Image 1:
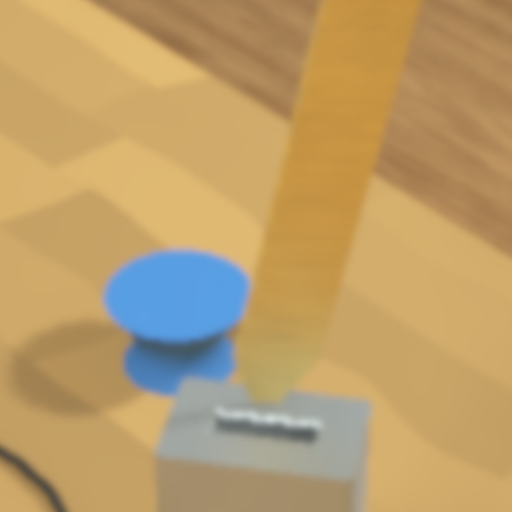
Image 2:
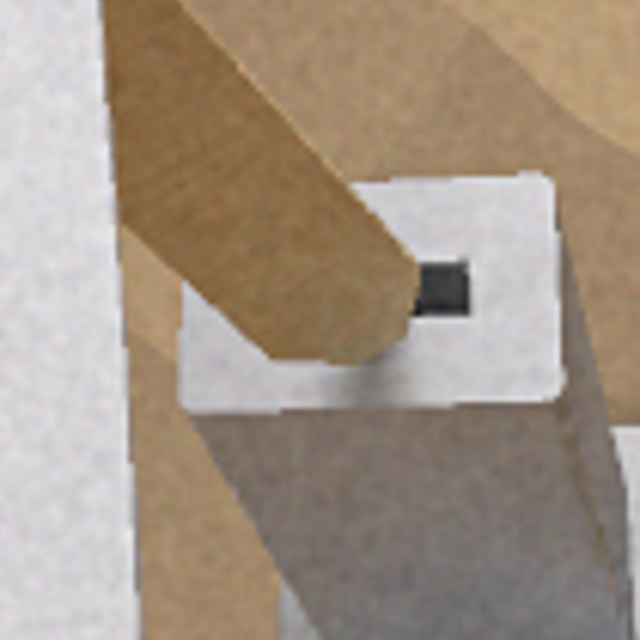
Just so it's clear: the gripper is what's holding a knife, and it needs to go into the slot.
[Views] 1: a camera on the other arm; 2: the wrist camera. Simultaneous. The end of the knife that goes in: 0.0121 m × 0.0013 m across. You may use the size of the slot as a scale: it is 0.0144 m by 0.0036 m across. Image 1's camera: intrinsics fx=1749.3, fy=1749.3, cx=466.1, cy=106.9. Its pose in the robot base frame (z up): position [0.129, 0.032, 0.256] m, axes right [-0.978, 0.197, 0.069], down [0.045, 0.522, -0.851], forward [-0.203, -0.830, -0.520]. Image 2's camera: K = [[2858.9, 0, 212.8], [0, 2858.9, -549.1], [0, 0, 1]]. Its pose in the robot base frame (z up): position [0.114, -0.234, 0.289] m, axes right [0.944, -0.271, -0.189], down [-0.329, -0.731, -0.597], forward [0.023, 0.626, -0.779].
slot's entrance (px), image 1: (265, 427)
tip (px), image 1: (264, 401)
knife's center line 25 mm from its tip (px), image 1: (301, 263)
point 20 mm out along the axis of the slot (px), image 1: (266, 313)
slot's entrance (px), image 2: (368, 291)
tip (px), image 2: (380, 347)
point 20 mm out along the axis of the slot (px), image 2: (324, 181)
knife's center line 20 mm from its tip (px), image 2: (281, 246)
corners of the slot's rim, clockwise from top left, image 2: (270, 271), (467, 263), (468, 312), (269, 320)
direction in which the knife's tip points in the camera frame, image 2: [0.37, 0.56, 0.74]
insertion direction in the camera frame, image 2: [0.19, 0.60, 0.78]
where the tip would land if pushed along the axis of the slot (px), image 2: (382, 351)
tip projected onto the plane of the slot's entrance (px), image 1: (264, 405)

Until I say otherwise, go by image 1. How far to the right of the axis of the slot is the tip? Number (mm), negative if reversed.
0

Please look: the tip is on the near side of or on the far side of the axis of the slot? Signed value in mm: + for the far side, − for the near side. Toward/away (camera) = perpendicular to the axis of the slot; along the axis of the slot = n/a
5

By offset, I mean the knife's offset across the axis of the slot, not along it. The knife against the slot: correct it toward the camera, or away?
toward the camera

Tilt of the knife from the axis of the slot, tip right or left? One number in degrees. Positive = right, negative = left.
-11

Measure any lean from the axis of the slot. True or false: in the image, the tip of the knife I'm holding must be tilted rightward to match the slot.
True

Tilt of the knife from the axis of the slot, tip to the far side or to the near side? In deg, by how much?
2 degrees to the far side

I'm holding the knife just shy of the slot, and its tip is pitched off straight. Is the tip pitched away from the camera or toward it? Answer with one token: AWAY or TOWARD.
AWAY

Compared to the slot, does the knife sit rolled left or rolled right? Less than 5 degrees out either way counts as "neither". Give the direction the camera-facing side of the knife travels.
right

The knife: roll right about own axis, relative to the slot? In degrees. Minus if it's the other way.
25

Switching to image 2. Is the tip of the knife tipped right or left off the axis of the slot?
right

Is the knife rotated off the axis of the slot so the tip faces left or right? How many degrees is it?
10 degrees right
